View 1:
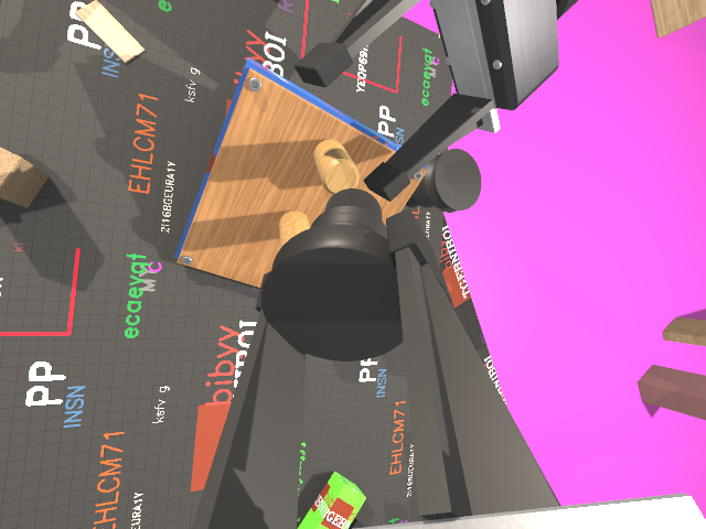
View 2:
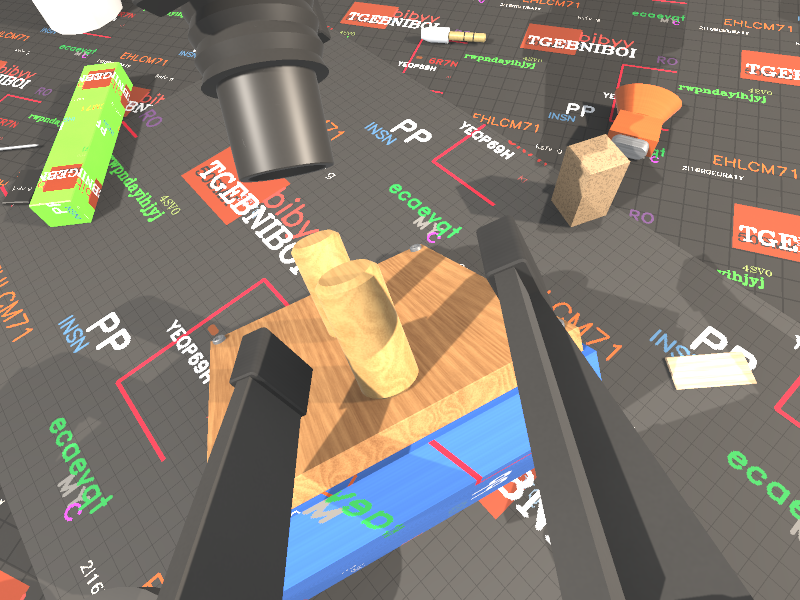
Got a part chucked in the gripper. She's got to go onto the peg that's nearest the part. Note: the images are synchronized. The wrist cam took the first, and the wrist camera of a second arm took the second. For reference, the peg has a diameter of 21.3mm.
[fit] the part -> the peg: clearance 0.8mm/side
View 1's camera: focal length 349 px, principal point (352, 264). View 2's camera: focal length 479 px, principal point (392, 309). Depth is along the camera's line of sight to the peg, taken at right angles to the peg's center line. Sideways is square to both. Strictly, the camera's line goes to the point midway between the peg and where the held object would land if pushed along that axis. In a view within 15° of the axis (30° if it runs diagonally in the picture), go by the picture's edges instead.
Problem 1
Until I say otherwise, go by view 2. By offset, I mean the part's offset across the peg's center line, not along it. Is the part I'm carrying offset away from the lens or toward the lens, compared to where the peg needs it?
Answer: It's offset away from the lens.
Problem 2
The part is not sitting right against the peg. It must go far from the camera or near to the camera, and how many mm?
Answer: Near to the camera, by 4.8 mm.
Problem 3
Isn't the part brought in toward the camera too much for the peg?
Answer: No
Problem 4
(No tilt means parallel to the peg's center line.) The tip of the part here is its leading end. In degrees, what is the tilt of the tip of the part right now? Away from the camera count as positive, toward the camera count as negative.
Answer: -12°
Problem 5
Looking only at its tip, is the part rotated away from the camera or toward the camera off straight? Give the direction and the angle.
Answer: Toward the camera, 12°
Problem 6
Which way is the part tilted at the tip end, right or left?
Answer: Left
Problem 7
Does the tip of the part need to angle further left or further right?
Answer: Further right
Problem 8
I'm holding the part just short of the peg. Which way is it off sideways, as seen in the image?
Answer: Left.
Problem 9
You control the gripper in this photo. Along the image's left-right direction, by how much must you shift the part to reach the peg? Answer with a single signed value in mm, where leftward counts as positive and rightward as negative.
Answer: -3.8 mm
